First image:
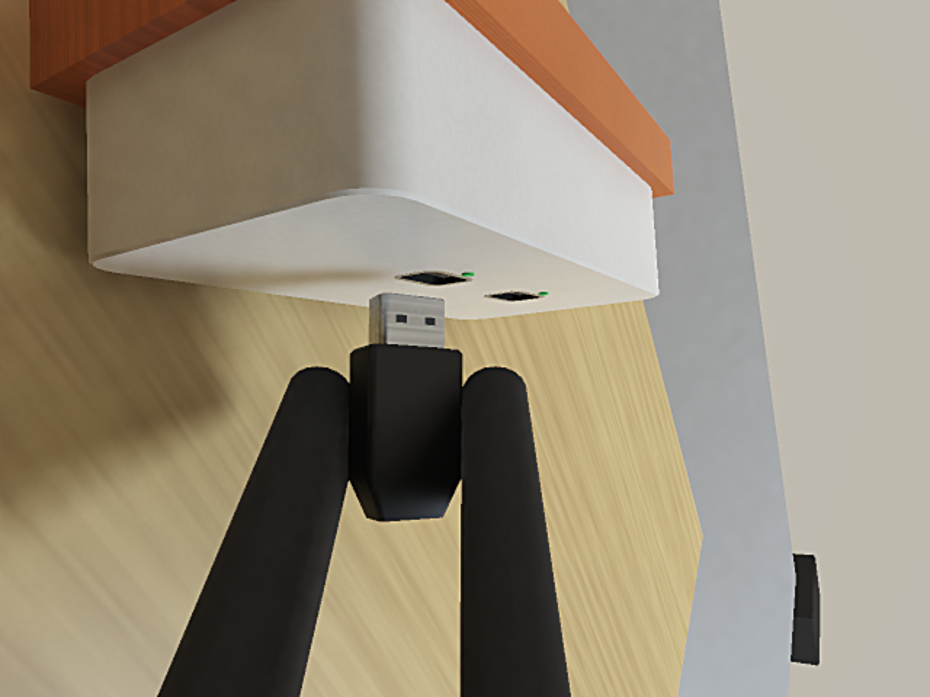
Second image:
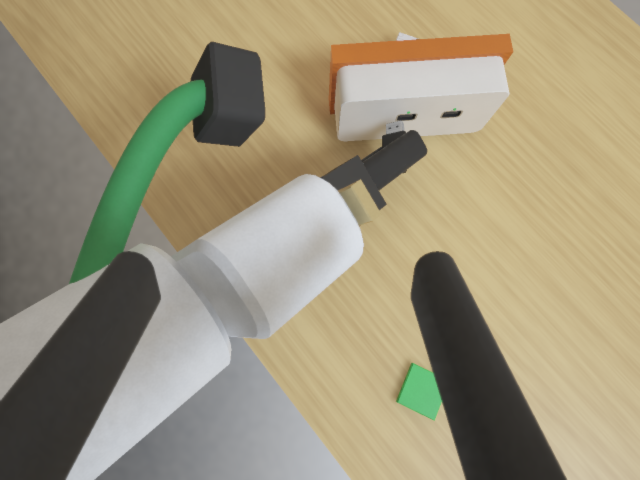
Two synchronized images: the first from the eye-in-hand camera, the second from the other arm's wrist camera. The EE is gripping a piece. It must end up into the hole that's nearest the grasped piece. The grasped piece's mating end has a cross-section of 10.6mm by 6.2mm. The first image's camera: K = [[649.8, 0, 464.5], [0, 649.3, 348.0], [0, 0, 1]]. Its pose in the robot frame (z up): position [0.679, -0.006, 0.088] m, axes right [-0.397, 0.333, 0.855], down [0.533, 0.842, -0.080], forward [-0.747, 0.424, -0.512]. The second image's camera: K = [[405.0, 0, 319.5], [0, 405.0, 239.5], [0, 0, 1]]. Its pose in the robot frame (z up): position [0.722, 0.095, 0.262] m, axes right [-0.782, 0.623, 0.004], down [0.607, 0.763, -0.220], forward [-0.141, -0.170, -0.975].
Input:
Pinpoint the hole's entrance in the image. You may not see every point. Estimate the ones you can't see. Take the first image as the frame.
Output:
[434, 278]

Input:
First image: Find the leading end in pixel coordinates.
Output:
[407, 299]

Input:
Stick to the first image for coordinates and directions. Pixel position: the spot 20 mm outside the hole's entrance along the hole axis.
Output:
[440, 402]

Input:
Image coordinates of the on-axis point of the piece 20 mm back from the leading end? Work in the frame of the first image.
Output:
[405, 432]

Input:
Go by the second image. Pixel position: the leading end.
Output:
[394, 124]

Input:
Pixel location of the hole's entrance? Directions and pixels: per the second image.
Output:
[406, 117]

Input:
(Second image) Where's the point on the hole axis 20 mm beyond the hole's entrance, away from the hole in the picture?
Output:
[410, 146]

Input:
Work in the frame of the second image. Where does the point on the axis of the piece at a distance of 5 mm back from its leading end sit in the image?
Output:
[395, 131]

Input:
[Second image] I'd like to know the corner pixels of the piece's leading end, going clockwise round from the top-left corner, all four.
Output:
[385, 123], [401, 120], [404, 124], [388, 128]

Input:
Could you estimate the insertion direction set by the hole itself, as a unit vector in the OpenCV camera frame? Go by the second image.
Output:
[-0.08, -0.97, 0.22]

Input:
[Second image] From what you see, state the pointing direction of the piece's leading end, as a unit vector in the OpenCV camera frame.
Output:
[0.00, -0.98, 0.21]

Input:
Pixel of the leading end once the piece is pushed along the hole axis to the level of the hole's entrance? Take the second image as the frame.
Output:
[394, 118]

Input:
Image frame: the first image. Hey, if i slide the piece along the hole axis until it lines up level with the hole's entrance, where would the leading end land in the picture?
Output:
[406, 272]

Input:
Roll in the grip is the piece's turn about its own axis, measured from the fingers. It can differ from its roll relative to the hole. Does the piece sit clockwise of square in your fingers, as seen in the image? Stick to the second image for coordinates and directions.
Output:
Yes

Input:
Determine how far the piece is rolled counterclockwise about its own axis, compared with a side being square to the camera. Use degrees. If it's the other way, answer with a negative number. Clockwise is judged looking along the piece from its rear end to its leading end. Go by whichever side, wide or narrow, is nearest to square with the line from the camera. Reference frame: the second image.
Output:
+17.1

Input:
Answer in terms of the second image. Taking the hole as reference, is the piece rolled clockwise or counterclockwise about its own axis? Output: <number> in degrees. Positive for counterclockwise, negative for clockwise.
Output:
+28.7

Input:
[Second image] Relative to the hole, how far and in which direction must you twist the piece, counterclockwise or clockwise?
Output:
Twist it 28.7° clockwise.

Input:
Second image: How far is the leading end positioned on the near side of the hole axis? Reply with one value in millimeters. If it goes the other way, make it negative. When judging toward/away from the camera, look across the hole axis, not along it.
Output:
+2.0

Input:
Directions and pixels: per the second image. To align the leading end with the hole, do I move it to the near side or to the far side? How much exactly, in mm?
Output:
2.0 mm to the far side

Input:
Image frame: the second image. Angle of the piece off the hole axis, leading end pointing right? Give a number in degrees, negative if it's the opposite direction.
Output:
+4.5

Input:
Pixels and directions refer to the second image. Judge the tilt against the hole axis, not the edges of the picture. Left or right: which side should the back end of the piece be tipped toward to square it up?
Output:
Right
